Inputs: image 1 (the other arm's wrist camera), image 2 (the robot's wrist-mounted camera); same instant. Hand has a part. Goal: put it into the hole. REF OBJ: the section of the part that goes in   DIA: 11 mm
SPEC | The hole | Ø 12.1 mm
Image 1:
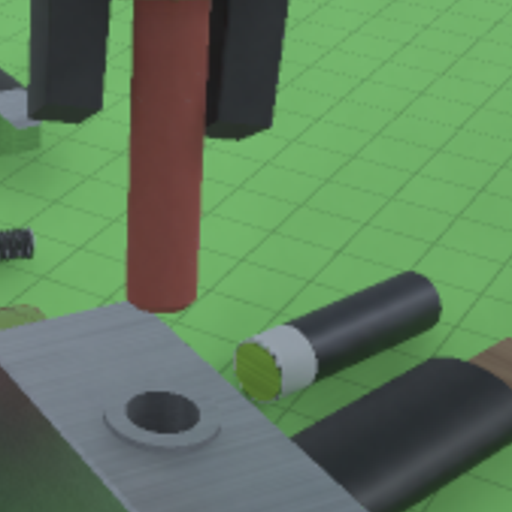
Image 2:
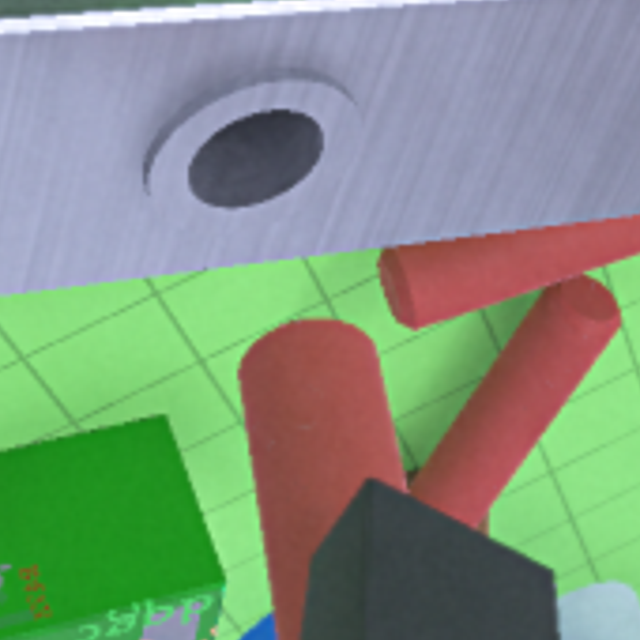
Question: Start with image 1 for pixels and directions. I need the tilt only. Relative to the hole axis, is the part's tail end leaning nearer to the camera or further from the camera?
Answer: Further
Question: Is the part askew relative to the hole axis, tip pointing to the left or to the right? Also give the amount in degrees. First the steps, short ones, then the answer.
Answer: Tip at (160, 305)
30 mm back along its center line: (167, 114)
If it were straight, that would be at (180, 129)
The difference has a component of 14.9 px to the left
At about 6.91 px/mm, that's 14.9 / 6.91 = 2.2 mm
Its tail end leans asin(2.2 / 30) = 4° that way, so its tip points to the right
So: Right, 4 deg
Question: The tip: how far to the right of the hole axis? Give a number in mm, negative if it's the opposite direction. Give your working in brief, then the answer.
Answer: Tip at (160, 305), hole at (162, 412)
Gap along the axis ≈ 19.3 mm
Pushed straight in, it lands at (149, 406)
Its miss has a component of 13.8 px to the left
Scale that way ≈ 6.24 px/mm
Offset = 13.8 / 6.24 = 2.2 mm
So: -2.2
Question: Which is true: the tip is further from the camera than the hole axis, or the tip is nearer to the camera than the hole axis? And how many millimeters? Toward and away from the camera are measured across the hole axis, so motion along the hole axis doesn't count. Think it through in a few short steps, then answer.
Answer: Image 1: tip at (160, 305), hole at (162, 412)
Image 2: tip at (305, 353), hole at (256, 159)
Let g be the gap along the axis, d the offset away from image 1's camera, and s the offset to the right in image 1
s ≈ -2.2 mm
In image 1 it looks 16.5 mm out along the axis: 0.82 g + 0.57 d = 16.5
In image 2 it looks 15.4 mm out along the axis: 0.8 g - 0.54 d - 0.27 s = 15.4
Solving: g = 19.3 mm, d = 1.2 mm
So: Further, 1.2 mm
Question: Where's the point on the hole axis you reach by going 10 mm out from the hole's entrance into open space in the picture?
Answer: (168, 360)
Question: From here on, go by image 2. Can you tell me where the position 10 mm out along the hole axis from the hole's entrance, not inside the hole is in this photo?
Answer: (296, 250)
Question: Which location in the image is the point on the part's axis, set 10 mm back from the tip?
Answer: (324, 454)
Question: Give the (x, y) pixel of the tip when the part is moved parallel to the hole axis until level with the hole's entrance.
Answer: (228, 171)
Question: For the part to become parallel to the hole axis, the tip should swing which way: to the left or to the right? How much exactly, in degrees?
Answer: Left, 10 deg
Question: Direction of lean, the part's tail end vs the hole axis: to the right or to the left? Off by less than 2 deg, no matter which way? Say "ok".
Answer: Left
